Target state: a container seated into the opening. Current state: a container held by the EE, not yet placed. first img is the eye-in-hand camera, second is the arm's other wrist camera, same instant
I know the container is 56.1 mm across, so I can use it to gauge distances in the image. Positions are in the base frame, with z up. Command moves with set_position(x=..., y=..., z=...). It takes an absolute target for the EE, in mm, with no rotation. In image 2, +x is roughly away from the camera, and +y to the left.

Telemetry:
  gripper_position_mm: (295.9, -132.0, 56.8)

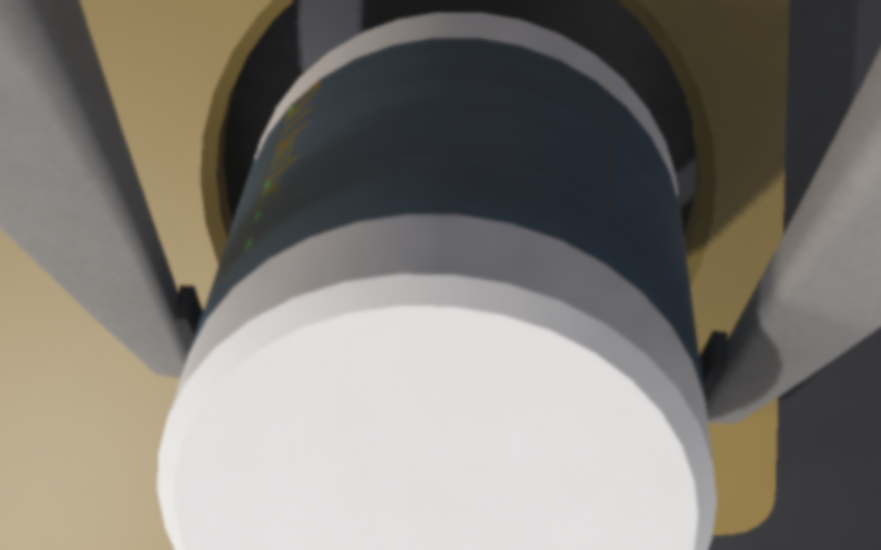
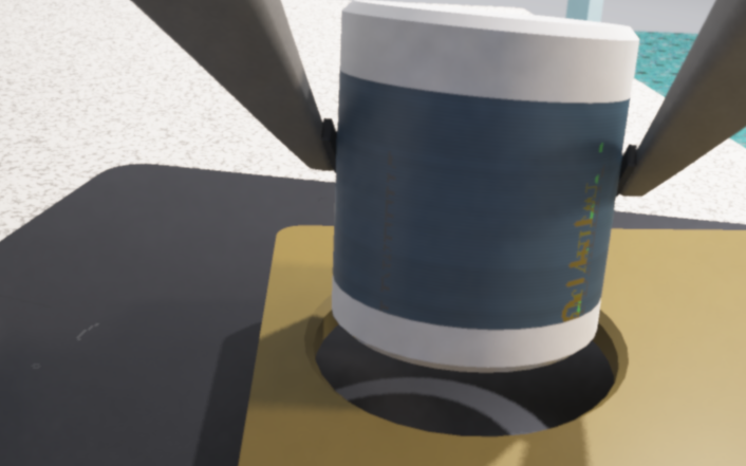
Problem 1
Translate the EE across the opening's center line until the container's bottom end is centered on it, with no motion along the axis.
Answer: set_position(x=295.3, y=-133.1, z=56.8)
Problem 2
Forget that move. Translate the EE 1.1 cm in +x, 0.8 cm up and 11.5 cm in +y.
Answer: set_position(x=306.9, y=-17.0, z=64.8)
